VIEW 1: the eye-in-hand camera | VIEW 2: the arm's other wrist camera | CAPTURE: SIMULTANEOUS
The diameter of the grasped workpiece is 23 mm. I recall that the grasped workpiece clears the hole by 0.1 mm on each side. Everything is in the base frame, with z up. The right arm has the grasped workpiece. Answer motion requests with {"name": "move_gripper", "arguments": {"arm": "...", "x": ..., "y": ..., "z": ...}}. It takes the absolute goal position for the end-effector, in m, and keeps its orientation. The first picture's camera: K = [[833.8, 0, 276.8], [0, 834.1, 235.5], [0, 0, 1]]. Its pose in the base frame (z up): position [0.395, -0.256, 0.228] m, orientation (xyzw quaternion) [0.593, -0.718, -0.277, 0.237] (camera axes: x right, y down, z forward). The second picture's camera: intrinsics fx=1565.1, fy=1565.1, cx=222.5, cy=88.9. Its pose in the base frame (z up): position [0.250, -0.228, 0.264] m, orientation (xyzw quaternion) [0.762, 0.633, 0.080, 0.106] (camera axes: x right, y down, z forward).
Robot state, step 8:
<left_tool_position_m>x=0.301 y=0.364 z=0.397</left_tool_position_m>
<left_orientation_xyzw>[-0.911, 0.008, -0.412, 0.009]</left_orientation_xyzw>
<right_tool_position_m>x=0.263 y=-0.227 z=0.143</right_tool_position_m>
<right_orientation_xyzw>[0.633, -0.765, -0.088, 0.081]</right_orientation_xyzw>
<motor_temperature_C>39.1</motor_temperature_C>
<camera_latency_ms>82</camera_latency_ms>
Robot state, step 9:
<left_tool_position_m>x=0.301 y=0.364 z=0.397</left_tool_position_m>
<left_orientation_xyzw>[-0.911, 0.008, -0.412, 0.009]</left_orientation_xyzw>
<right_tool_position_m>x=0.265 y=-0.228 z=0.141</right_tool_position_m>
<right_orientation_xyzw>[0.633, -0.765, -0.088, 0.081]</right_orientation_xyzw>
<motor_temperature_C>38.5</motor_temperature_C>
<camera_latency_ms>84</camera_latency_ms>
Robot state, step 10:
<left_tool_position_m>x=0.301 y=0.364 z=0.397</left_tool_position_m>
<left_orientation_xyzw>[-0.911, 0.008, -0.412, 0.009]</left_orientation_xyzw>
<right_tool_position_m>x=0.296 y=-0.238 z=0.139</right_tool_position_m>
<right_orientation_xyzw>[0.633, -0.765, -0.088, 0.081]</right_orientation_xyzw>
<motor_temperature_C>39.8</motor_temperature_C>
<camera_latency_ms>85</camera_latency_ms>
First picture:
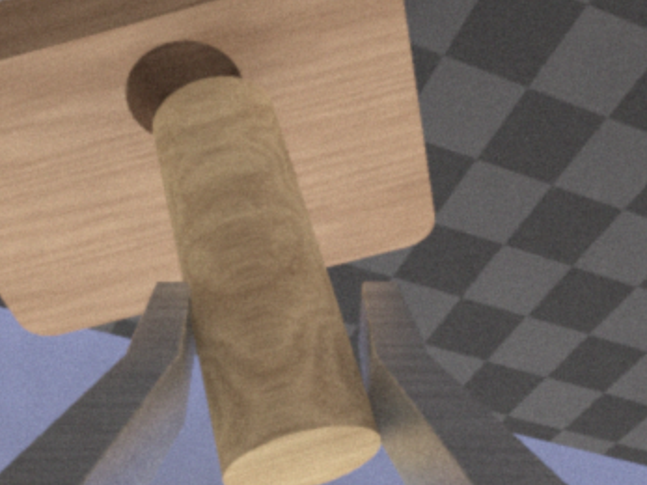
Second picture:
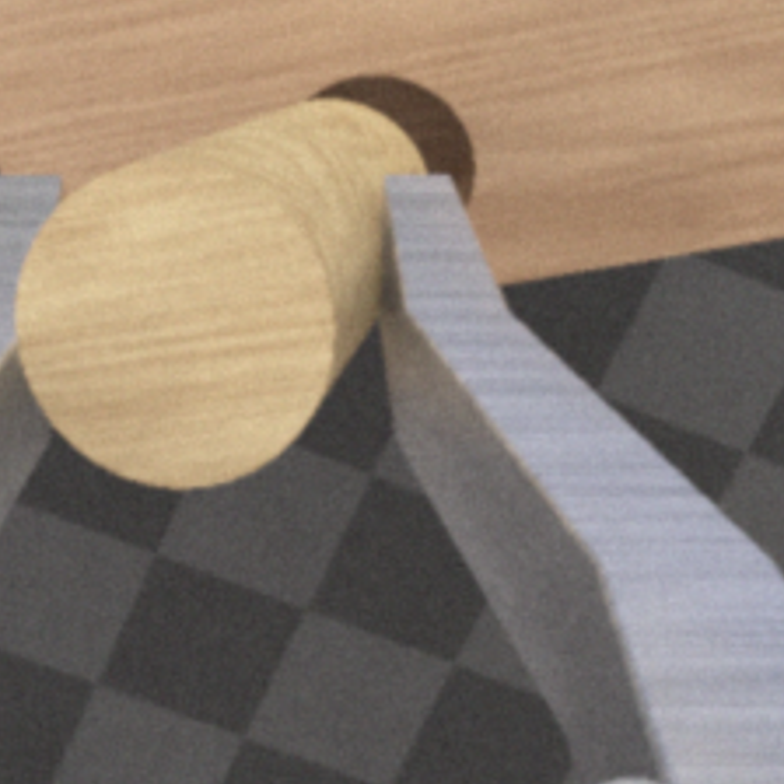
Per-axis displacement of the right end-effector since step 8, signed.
x=0.033 y=-0.011 z=-0.004
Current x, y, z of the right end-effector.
x=0.296 y=-0.238 z=0.139
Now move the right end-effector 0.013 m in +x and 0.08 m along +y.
{"name": "move_gripper", "arguments": {"arm": "right", "x": 0.309, "y": -0.158, "z": 0.139}}
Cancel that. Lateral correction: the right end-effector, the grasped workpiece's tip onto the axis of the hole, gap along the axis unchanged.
{"name": "move_gripper", "arguments": {"arm": "right", "x": 0.297, "y": -0.233, "z": 0.140}}
